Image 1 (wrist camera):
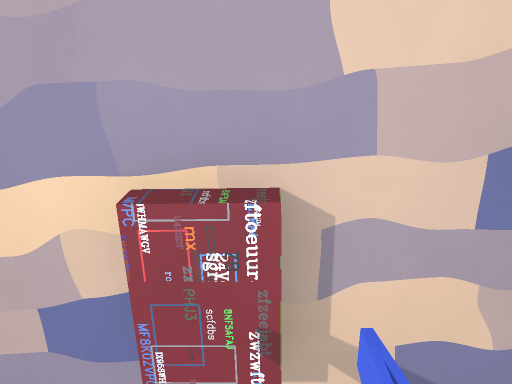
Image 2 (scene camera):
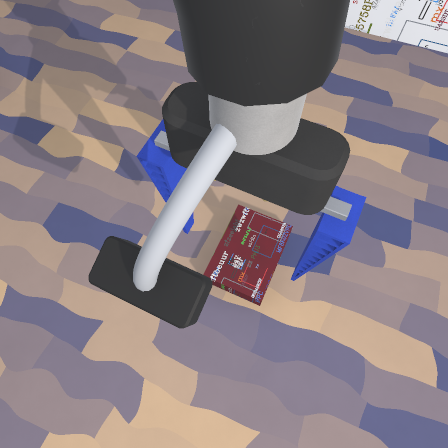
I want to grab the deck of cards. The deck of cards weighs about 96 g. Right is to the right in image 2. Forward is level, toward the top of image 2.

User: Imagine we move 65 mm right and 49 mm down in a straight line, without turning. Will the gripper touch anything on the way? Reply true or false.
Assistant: false
